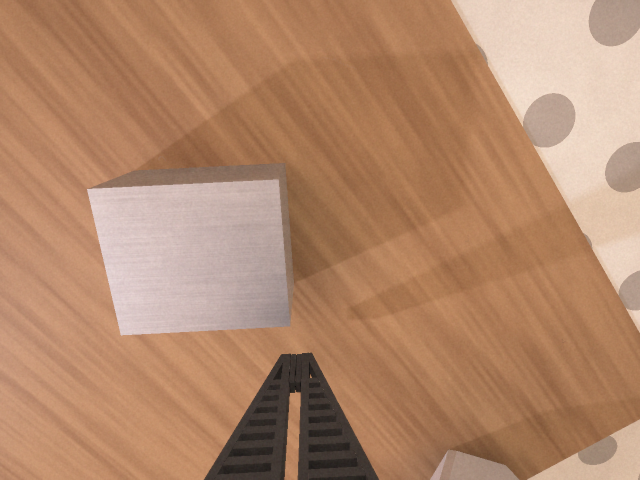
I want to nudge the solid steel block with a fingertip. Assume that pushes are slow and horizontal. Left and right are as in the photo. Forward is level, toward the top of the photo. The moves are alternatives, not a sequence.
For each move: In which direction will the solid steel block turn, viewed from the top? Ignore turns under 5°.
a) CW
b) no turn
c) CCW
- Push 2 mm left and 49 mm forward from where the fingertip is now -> c
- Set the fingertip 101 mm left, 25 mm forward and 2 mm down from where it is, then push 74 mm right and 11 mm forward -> c
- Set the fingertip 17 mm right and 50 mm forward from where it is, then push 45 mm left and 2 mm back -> b
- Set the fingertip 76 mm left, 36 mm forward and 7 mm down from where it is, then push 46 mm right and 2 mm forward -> c
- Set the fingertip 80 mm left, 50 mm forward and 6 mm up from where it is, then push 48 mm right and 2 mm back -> b
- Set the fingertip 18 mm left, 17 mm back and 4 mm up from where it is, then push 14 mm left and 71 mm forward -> b
